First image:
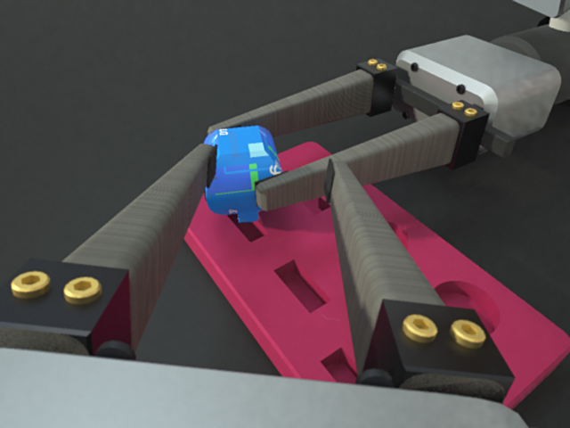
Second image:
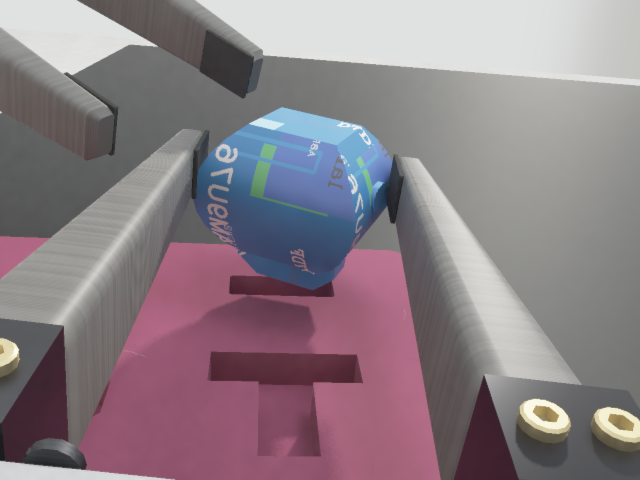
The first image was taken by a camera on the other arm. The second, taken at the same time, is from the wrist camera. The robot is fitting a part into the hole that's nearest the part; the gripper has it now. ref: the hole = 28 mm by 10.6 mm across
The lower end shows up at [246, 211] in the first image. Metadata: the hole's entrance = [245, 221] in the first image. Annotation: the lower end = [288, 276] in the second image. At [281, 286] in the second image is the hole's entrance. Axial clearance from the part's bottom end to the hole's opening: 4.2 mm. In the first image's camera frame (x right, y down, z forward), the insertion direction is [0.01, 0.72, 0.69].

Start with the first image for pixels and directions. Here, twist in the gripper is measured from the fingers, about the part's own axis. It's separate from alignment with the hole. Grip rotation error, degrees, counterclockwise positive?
-20°
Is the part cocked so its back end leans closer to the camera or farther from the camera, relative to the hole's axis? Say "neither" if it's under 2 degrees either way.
farther
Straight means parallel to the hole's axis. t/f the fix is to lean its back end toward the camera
true
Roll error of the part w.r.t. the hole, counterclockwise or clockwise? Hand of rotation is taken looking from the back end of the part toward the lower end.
clockwise
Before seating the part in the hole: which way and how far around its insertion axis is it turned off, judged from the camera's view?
clockwise 25°
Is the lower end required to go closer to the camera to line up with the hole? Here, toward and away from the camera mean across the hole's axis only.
yes
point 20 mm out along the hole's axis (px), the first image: [241, 191]
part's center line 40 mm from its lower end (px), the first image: [240, 142]
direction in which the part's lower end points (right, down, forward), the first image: [0.02, 0.76, 0.65]
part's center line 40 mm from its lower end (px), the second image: [306, 131]
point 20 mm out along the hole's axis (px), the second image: [285, 217]
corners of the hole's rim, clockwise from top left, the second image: [230, 275], [331, 278], [334, 297], [228, 294]
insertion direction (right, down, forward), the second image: [-0.07, 0.91, 0.41]
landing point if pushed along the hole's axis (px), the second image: [287, 290]
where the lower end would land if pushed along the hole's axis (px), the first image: [247, 217]
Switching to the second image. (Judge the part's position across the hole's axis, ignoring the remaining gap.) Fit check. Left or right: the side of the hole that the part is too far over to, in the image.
Right
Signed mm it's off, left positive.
-1.7 mm
